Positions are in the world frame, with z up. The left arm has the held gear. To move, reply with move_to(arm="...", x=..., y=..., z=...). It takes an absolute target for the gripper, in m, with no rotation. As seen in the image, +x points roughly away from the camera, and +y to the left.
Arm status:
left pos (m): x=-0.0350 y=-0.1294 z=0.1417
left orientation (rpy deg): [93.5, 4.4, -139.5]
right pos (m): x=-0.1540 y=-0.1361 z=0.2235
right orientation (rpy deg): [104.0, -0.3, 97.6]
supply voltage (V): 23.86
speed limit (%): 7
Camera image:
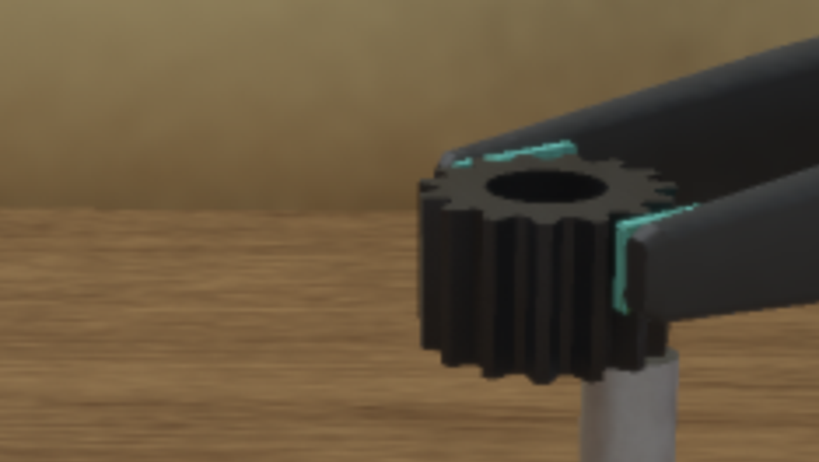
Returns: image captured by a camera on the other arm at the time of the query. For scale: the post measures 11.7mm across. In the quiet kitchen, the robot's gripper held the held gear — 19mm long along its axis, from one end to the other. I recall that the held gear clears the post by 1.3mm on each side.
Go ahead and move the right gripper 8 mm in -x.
move_to(arm="right", x=-0.1620, y=-0.1361, z=0.2235)
